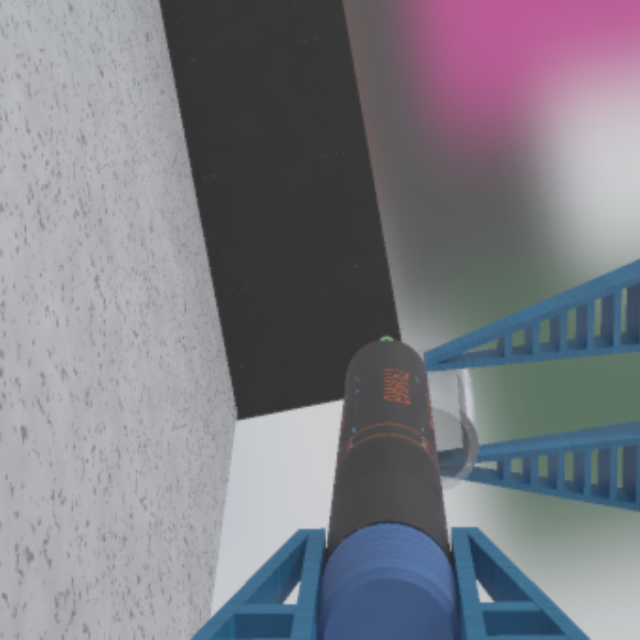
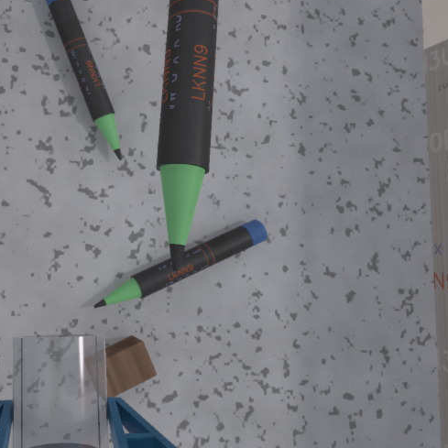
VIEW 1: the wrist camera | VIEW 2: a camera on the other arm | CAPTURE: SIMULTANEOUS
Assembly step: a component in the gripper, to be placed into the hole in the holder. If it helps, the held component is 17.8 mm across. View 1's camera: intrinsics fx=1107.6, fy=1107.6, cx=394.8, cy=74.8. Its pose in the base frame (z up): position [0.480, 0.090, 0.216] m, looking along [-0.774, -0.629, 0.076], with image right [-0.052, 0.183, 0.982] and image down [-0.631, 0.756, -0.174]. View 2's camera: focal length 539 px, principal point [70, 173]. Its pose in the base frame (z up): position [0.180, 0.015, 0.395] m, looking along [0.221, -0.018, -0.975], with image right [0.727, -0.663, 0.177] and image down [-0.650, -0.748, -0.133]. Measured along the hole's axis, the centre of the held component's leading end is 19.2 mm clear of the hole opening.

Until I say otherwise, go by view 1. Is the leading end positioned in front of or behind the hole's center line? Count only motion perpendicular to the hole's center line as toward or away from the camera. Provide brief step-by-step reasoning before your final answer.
View 1: leading end at [386, 338], hole at [428, 446]
View 2: leading end at [175, 271], hole at [58, 335]
Let g be the gap along the axis, d the offset away from view 1's camera, and s the offset to the right in view 1
s ≈ -11.8 mm
In view 1 it looks -25.6 mm out along the axis: 0.46 g + 0.89 d + 0.04 s = -25.6
In view 2 it looks 19.5 mm out along the axis: 1.0 g - 0.03 s = 19.5
Solving: g = 19.1 mm, d = -38.1 mm
So: In front
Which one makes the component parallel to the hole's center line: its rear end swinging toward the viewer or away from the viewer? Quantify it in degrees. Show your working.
Leading end at [386, 338]
50 mm back along its center line: [387, 401]
If it were straight, that would be at [378, 433]
The difference has a component of 30.9 px toward the viewer
At about 4.56 px/mm, that's 30.9 / 4.56 = 6.8 mm
Its rear end leans asin(6.8 / 50) = 8° that way, so its leading end points away from the viewer
So: 8° away
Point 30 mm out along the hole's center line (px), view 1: [429, 505]
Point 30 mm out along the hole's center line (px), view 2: [57, 236]
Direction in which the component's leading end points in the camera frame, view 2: [-0.11, 0.97, -0.22]
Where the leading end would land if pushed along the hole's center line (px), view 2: [179, 331]
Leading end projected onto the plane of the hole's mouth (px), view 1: [388, 311]
